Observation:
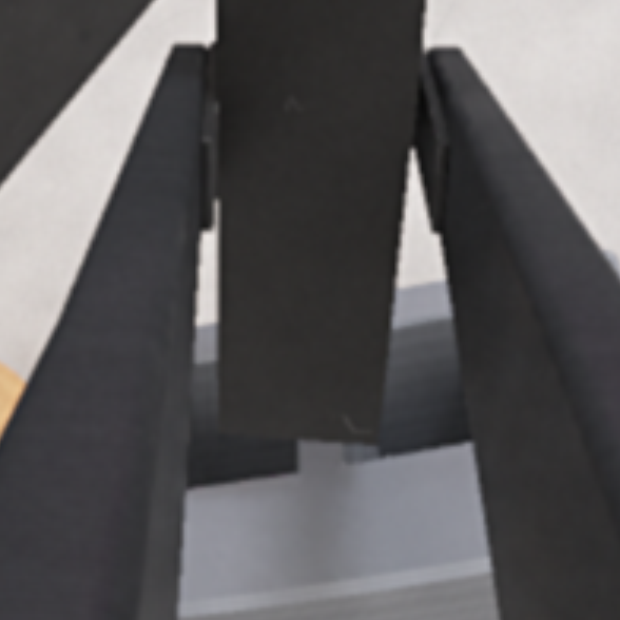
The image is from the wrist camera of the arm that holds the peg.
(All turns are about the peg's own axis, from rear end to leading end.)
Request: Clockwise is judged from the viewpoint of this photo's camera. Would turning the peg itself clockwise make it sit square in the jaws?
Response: no
